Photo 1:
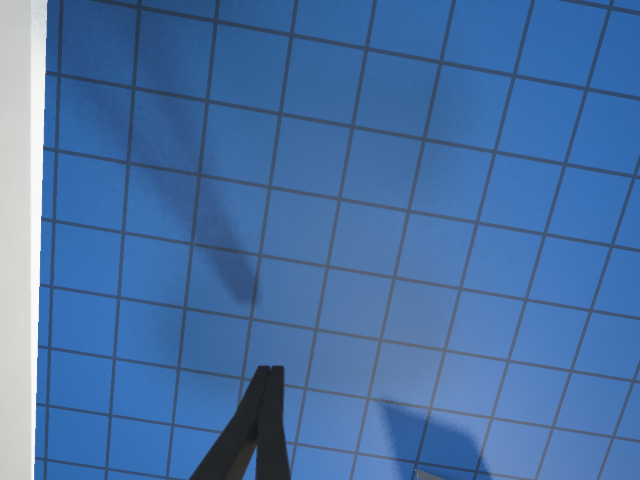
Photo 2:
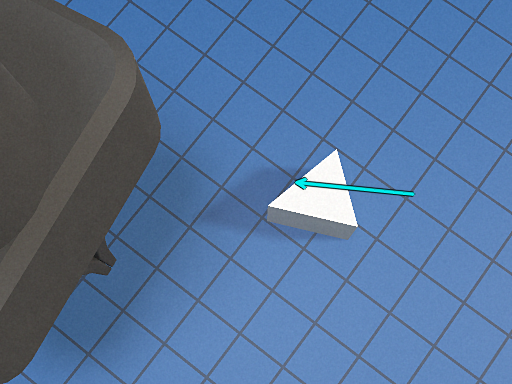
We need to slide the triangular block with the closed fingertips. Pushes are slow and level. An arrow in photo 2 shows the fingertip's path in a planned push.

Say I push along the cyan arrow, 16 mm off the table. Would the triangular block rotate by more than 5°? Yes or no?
Yes
